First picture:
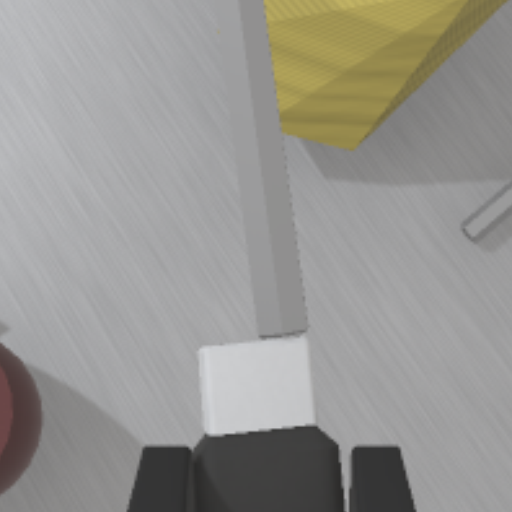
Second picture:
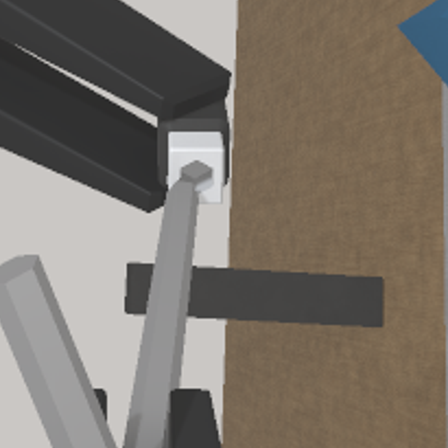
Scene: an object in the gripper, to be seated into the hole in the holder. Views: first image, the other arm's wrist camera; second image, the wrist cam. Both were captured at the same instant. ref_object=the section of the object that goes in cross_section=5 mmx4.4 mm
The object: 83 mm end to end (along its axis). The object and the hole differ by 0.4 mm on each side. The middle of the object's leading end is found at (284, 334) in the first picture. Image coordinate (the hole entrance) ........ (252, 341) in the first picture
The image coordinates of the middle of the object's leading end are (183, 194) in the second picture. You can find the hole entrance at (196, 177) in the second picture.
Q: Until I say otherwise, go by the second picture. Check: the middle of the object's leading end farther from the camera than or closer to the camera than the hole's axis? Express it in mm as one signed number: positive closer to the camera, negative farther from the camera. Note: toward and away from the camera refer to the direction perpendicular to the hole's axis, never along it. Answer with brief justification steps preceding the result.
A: The second picture: tip at (183, 194), hole at (196, 177)
The first picture: tip at (284, 334), hole at (252, 341)
Let g be the gap along the axis, d the offset away from the second picture's camera, and s the offset to the right in the second picture
s ≈ -2.3 mm
In the second picture it looks 2.3 mm out along the axis: 0.42 g + 0.91 d + 0.01 s = 2.3
In the first picture it looks 0.3 mm out along the axis: 1.0 g + 0.01 s = 0.3
Solving: g = 0.3 mm, d = 2.4 mm
Final answer: -2.4

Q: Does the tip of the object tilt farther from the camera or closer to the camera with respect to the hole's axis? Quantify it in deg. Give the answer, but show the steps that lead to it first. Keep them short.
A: Tip at (183, 194)
50 mm back along its center line: (159, 368)
If it were straight, that would be at (197, 390)
The difference has a component of 23.1 px closer to the camera
At about 7.95 px/mm, that's 23.1 / 7.95 = 2.9 mm
Its back end leans asin(2.9 / 50) = 3° that way, so its tip points farther from the camera
Final answer: Farther, 3°

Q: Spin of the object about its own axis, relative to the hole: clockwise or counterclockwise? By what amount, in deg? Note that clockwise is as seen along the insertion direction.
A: Counterclockwise, 21°

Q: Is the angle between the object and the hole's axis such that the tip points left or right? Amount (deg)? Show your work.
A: Tip at (183, 194)
50 mm back along its center line: (159, 368)
If it were straight, that would be at (197, 390)
The difference has a component of 35.9 px left
At about 8.9 px/mm, that's 35.9 / 8.9 = 4.0 mm
Its back end leans asin(4.0 / 50) = 5° that way, so its tip points right
Final answer: Right, 5°
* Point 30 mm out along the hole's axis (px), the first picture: (222, 8)
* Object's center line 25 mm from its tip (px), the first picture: (245, 48)
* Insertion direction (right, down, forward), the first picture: [0.10, 0.95, -0.29]
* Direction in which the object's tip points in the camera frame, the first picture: [0.14, 0.97, -0.20]
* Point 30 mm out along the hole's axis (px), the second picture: (206, 276)
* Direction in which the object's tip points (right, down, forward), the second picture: [0.08, -0.17, 0.98]
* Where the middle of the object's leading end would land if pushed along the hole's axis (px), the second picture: (182, 193)
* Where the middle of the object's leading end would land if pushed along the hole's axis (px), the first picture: (284, 338)
